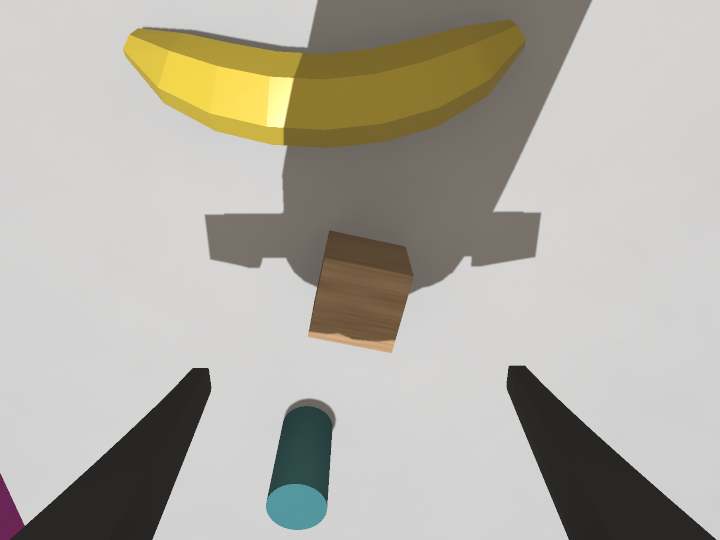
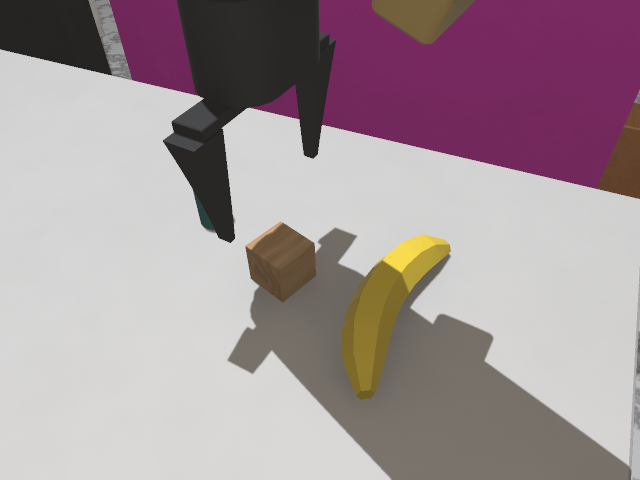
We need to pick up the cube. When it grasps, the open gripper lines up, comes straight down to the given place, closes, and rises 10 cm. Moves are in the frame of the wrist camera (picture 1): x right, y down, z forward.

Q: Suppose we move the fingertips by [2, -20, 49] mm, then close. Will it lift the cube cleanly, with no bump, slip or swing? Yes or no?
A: Yes

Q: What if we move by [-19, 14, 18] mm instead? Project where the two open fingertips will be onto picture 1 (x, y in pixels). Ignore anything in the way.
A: [167, 409] and [430, 407]

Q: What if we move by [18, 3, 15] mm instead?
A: [282, 378] and [551, 375]

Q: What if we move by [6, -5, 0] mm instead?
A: [233, 358] and [530, 355]

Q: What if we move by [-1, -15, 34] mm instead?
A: [235, 314] and [474, 312]

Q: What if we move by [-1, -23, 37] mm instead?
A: [239, 290] and [473, 288]

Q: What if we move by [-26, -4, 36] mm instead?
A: [166, 343] and [402, 341]

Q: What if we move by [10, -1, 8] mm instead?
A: [252, 367] and [534, 365]
